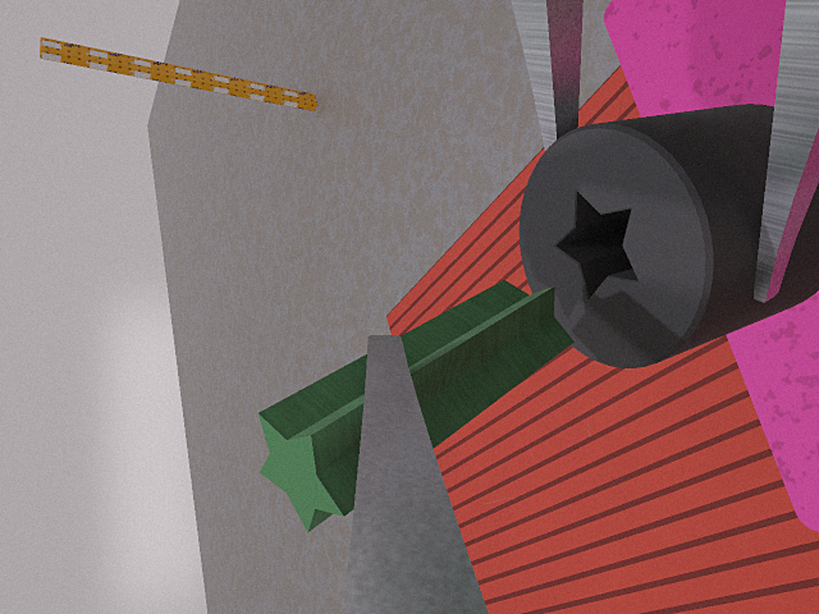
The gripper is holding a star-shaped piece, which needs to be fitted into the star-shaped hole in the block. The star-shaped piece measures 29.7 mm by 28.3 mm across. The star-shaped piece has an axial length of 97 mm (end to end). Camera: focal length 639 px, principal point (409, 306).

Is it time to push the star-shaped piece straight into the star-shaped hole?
Not yet. Swing the star-shaped piece's rear end 9 deg up in the image and 14 deg away from the camera, pivoting on its tip. Turn it 10 deg clockwise, as seen from its rear end. Move the star-shaped piece 17 mm up in the image and 12 mm toward the camera. Then guide it straight in.
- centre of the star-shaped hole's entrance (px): (595, 245)
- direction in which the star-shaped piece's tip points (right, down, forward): [0.66, -0.33, 0.67]
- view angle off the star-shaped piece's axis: 39 deg
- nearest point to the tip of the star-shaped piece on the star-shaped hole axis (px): (539, 260)
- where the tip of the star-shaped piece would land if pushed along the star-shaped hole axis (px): (585, 302)
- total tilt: 17 deg
